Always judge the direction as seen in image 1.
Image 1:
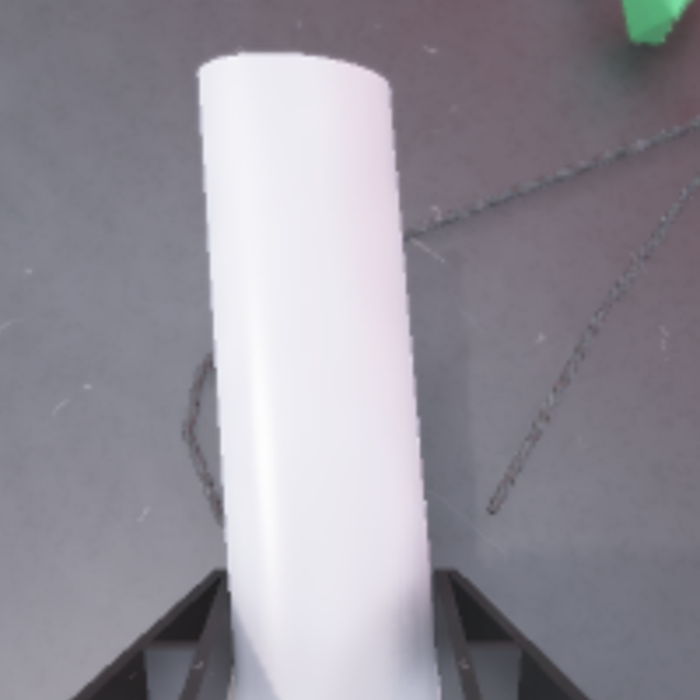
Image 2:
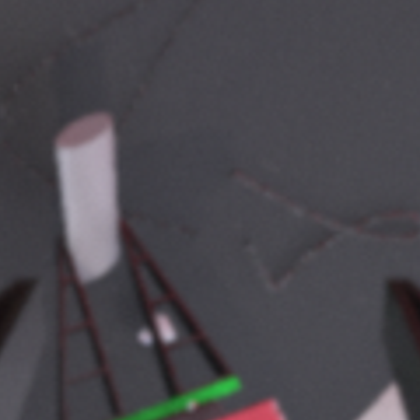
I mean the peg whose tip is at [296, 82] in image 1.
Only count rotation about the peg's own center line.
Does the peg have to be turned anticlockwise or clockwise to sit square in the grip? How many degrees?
Anticlockwise, 19°

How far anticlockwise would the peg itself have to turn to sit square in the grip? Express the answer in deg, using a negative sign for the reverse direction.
19
